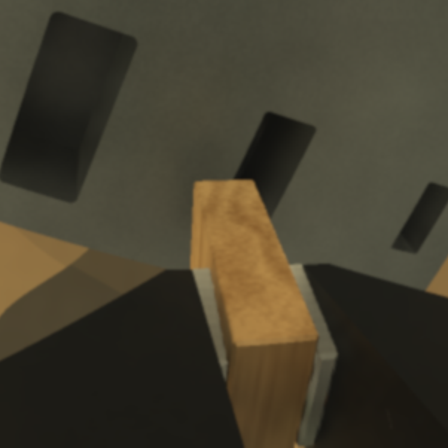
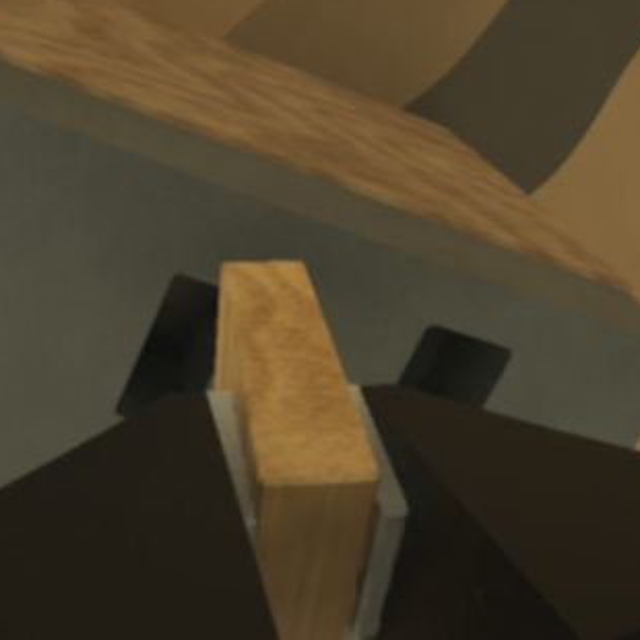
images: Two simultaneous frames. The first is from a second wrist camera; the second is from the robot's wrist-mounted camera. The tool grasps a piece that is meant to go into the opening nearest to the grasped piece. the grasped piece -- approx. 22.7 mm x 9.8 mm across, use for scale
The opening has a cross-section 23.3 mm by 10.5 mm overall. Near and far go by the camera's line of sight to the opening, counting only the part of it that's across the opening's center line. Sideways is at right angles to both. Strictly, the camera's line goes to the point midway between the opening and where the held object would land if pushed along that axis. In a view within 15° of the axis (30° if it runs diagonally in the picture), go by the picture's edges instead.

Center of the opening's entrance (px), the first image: [264, 175]
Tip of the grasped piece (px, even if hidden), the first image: [219, 238]
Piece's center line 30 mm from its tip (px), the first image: [251, 356]
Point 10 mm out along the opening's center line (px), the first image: [278, 204]
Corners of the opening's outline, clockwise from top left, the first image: [266, 110], [318, 127], [262, 233], [212, 220]
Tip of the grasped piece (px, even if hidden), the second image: [256, 342]
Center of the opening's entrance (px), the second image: [179, 358]
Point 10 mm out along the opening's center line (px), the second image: [179, 396]
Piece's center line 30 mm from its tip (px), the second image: [290, 504]
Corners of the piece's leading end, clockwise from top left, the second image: [224, 263], [299, 263], [285, 413], [216, 415]
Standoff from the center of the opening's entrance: 8.8 mm
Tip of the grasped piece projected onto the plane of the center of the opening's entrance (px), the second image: [250, 312]
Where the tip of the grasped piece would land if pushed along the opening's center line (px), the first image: [211, 210]

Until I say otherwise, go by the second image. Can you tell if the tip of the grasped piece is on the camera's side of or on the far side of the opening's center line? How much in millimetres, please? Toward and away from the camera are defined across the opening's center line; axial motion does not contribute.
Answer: Camera's side, 5.8 mm

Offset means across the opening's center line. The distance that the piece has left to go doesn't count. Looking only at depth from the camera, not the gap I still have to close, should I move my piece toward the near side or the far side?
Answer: Toward the far side.

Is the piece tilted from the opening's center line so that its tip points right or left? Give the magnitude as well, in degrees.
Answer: Left, 1°

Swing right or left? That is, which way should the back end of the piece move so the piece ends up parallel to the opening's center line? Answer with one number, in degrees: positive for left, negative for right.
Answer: 1

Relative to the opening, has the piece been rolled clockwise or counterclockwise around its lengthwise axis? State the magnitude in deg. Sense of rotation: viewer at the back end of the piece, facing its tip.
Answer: Counterclockwise, 20°

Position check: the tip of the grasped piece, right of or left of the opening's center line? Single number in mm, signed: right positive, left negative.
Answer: 10.0

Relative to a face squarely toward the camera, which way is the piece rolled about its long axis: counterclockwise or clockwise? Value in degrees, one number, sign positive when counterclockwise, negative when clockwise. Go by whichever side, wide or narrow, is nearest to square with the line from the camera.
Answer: -14

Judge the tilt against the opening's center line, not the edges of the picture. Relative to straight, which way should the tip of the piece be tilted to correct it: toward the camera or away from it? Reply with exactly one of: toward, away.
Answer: away
